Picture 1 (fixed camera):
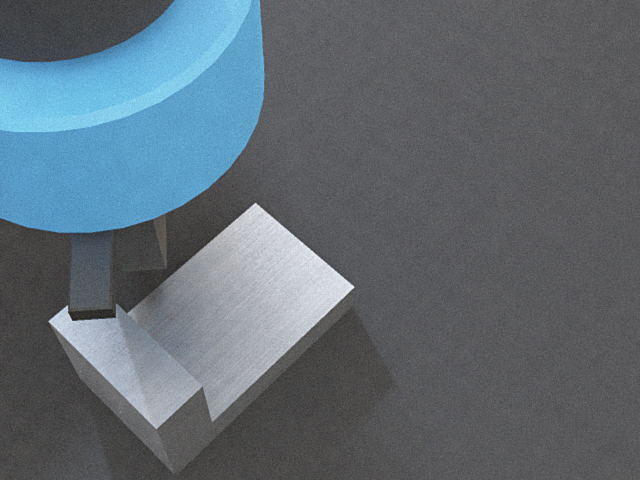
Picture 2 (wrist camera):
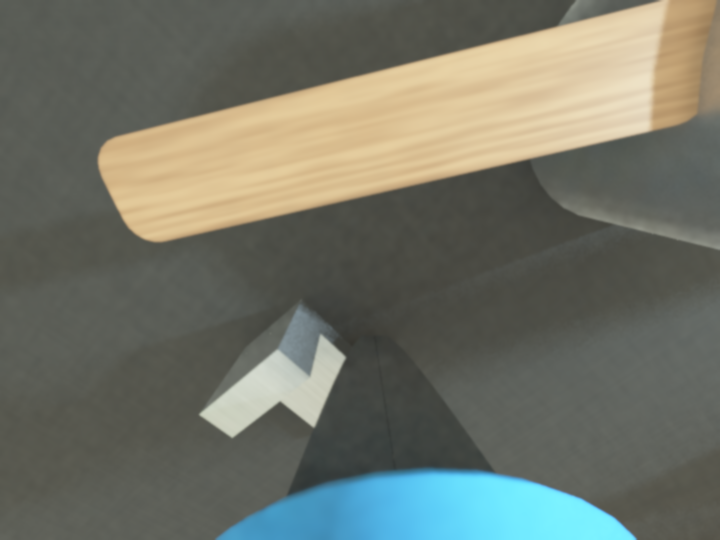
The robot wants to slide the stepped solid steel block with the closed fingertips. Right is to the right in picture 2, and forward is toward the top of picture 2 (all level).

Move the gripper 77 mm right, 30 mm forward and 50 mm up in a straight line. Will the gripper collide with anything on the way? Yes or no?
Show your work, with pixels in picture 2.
Path of the gripper's tip: [373, 345] to [645, 356]
Height above the table: 10 mm to 60 mm
Nothing is in the way.
Answer: No
